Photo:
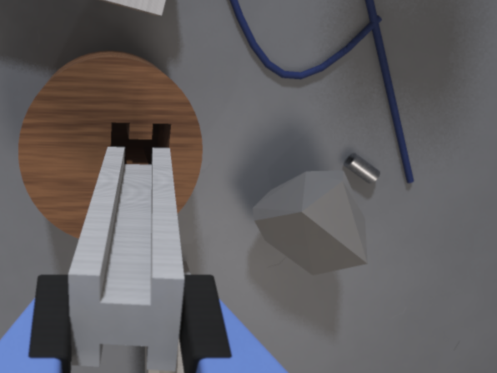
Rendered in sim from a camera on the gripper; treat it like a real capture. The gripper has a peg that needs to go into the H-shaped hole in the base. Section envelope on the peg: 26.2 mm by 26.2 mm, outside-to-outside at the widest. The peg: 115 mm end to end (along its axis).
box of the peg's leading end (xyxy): [107, 147, 169, 207]
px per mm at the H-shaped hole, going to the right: 2.1
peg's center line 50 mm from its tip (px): (133, 221)

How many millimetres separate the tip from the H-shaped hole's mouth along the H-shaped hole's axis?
Unclear from nearly end-on: probably 11 to 36 mm. A side view would settle it.

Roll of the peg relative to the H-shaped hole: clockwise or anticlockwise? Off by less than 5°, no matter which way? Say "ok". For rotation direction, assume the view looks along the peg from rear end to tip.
ok
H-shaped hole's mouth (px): (139, 153)
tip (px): (137, 178)

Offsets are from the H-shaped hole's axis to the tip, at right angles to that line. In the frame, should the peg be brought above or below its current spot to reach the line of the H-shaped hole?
Above

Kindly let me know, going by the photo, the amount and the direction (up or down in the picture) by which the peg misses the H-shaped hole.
Down, 5 mm

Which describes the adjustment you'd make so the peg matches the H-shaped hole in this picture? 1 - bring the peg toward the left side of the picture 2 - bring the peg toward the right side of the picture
2

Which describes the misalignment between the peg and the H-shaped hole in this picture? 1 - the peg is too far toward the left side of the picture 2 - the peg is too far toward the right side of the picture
1

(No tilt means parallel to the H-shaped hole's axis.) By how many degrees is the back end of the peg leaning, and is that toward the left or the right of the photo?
5°, toward the left.

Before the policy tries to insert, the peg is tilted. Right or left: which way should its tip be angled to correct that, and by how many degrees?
Left, 5 degrees
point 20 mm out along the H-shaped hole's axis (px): (142, 164)

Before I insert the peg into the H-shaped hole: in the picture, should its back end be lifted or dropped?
Lifted
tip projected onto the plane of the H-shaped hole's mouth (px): (134, 164)
